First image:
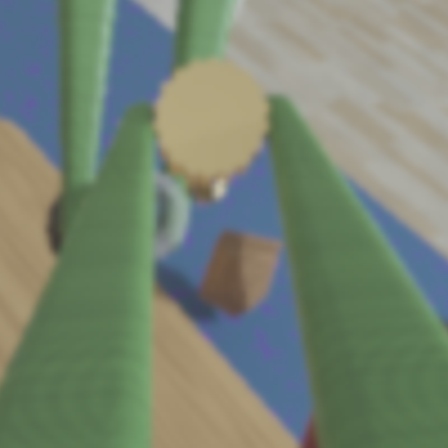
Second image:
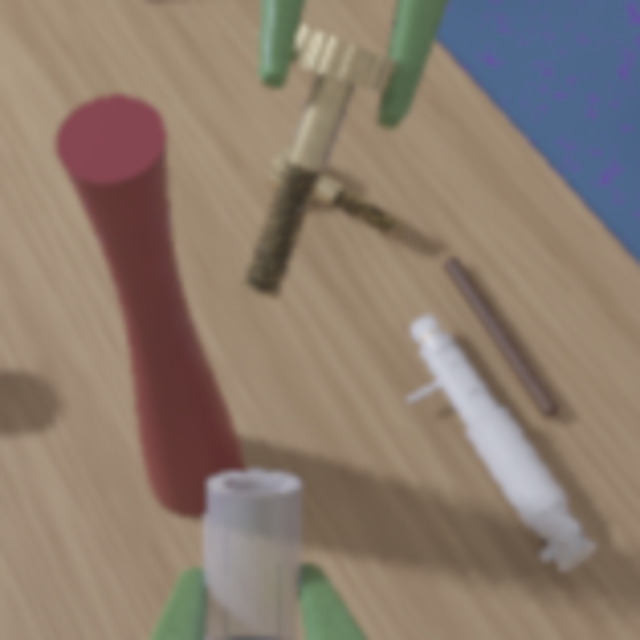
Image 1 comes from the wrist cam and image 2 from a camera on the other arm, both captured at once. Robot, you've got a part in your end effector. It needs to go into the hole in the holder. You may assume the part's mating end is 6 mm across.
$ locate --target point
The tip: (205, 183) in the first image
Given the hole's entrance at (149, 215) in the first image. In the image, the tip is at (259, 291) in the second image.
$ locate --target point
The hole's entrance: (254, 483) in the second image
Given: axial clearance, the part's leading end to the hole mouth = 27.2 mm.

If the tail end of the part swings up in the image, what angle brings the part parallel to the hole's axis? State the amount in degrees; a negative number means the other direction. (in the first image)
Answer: -11.3
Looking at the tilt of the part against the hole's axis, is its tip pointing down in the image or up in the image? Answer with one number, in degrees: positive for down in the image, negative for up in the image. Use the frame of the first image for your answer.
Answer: 11.3
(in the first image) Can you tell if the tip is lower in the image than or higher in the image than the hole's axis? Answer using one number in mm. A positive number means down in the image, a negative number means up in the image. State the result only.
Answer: -3.1
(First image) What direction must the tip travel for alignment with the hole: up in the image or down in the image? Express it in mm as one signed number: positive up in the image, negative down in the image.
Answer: -3.1
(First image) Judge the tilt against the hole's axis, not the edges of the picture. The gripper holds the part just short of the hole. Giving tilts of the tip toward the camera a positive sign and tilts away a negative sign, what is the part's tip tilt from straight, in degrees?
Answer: -16.5°
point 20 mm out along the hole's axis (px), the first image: (188, 209)
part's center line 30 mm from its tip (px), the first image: (210, 130)
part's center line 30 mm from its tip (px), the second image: (331, 90)
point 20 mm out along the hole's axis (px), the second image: (256, 340)
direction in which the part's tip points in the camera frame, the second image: [-0.34, 0.94, 0.02]
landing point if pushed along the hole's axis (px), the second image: (256, 488)
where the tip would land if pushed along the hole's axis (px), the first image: (150, 194)
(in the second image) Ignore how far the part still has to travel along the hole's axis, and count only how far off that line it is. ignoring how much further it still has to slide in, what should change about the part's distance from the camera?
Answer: make it farther
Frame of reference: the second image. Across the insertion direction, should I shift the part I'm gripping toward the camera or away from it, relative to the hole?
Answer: I should shift it away from the camera.
